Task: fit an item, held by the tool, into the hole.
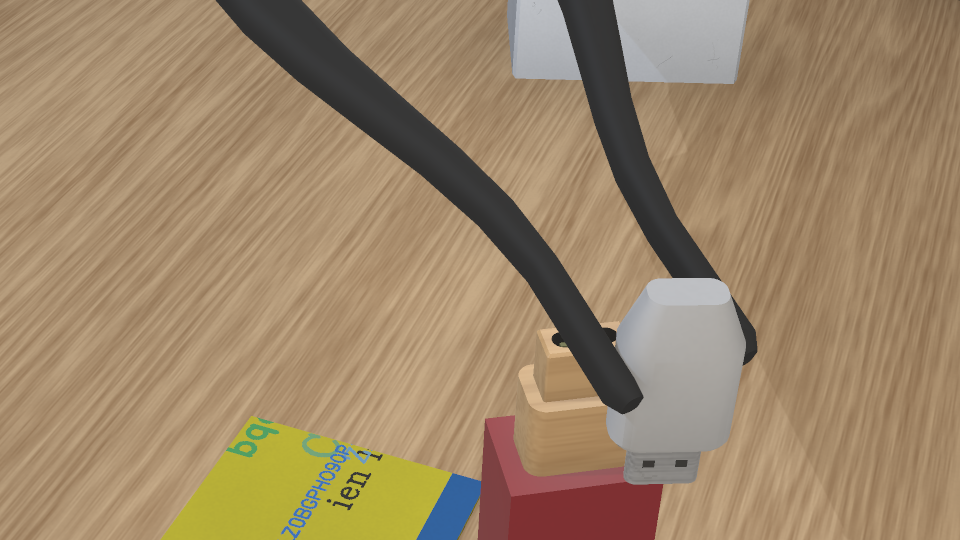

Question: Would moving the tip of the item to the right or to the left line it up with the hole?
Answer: left
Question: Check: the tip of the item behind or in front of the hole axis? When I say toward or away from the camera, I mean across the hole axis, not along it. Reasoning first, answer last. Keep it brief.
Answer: Lower end at (659, 477), hole at (584, 337)
Gap along the axis ≈ 7.3 mm
Pushed straight in, it lands at (652, 523)
Its miss has a component of 174.8 px toward the viewer
Scale that way ≈ 5.36 px/mm
Offset = 174.8 / 5.36 = 32.6 mm
Answer: in front
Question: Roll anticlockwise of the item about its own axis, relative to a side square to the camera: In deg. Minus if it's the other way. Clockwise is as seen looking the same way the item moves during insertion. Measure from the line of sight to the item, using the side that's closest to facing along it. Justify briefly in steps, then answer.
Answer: Across its lower end, its midline runs from (623, 478) to (695, 476)
Square to the camera, that would run from (623, 471) to (696, 483)
So it's rolled about 16° anticlockwise
Answer: 16
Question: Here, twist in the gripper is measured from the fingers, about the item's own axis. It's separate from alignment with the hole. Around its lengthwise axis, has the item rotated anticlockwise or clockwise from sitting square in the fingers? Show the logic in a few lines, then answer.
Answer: Across its lower end, its midline runs from (623, 478) to (695, 476)
Square in the fingers, that would run from (630, 490) to (688, 465)
So it's rolled about 28° clockwise
Answer: clockwise
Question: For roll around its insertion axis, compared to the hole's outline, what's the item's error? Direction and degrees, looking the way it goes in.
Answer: Clockwise 8°
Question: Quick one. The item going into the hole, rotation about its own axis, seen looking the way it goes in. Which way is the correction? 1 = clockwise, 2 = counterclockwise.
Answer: 2
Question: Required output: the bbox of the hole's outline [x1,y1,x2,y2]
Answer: [551, 327, 618, 347]
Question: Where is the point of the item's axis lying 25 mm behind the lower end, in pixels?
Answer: (687, 300)
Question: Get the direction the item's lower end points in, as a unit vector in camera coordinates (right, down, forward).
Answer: [-0.04, 0.81, 0.59]
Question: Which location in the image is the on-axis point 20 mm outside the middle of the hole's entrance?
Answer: (598, 212)
